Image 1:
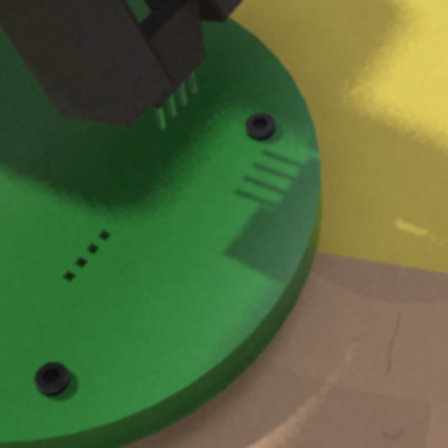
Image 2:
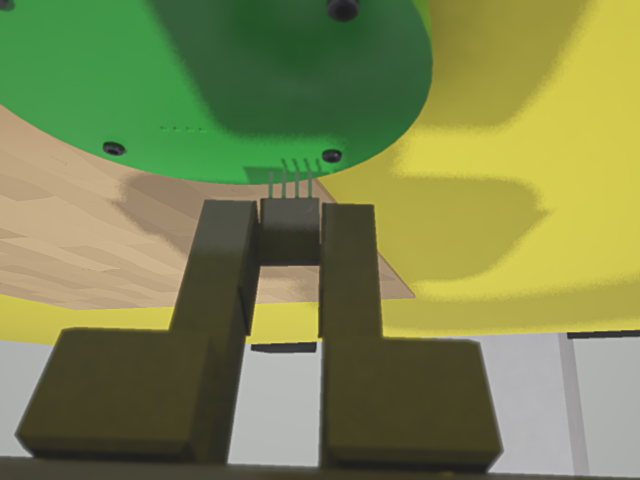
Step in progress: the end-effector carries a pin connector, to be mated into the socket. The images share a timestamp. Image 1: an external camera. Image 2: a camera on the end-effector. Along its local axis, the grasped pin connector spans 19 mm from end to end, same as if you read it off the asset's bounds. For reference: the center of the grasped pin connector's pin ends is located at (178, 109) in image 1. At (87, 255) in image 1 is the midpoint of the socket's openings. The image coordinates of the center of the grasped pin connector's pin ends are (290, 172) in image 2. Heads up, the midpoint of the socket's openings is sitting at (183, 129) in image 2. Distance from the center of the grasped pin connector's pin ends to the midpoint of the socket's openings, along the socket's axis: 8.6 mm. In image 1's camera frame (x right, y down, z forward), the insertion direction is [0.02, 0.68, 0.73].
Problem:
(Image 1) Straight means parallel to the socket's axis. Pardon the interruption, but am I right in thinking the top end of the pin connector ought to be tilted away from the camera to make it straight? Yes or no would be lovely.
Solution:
No
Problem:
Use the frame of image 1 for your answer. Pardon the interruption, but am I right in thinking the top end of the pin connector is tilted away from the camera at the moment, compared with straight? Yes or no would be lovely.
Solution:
Yes
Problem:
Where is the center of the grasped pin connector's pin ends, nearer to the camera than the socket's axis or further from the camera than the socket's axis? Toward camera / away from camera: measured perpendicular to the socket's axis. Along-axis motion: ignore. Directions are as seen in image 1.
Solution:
Further
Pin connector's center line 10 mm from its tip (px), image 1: (169, 60)
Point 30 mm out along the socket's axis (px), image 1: (49, 121)
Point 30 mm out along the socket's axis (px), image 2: (164, 275)
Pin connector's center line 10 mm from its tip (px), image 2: (290, 219)
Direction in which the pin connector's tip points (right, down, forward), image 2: [-0.01, -0.94, 0.35]
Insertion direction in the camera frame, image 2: [0.03, -0.95, 0.30]
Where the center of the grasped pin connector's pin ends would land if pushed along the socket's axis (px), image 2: (292, 134)
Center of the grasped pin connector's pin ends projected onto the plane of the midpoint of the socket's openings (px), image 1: (184, 145)
